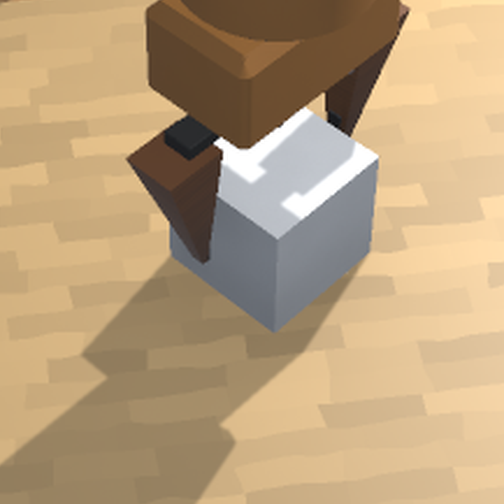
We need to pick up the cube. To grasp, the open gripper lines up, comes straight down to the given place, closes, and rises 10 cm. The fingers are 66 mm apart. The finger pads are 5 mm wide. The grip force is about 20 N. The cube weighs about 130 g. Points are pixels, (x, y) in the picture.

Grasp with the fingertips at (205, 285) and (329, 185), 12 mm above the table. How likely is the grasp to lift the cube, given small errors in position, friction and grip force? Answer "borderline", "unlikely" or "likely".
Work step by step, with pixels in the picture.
Way in: clear.
The fingers overlap it by 40 mm from their tips.
Width at the pads: 51 mm
Once gripped, the pads press on it head-on.
Weight: about 130 g
Center of mass: (271, 207), 1 mm horizontally from the middle of where it's gripped
The pads can hold that.
Answer: likely
